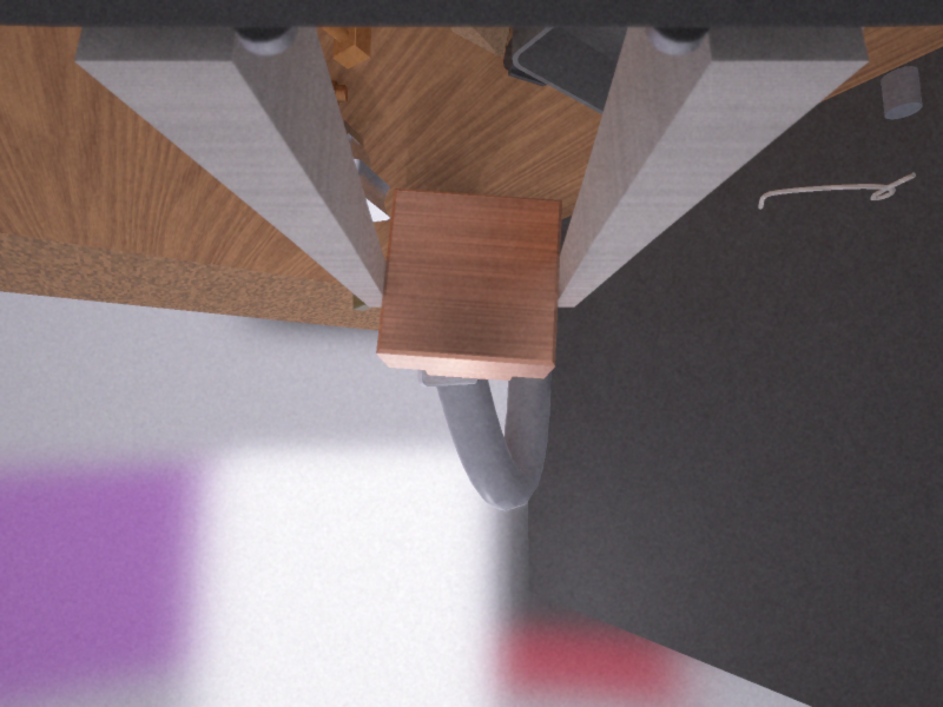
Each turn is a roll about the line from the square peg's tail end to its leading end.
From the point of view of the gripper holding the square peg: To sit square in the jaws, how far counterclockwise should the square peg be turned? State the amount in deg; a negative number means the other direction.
4
